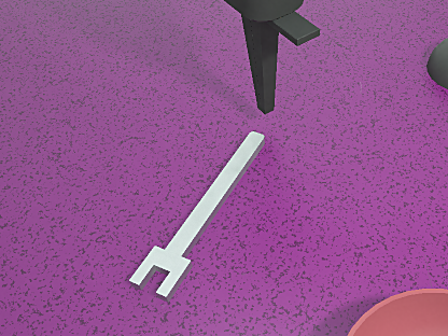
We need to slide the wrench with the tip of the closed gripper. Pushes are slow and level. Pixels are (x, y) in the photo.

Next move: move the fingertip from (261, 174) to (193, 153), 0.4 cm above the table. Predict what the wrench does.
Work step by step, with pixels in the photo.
In the photo, it goes mostly left.
The center of mass is at (204, 212).
The push's line passes above the center of mass.
Pushing left, above the center of mass, turns it counterclockwise.
Answer: It slides, and turns counterclockwise by about 30° (seen from above).
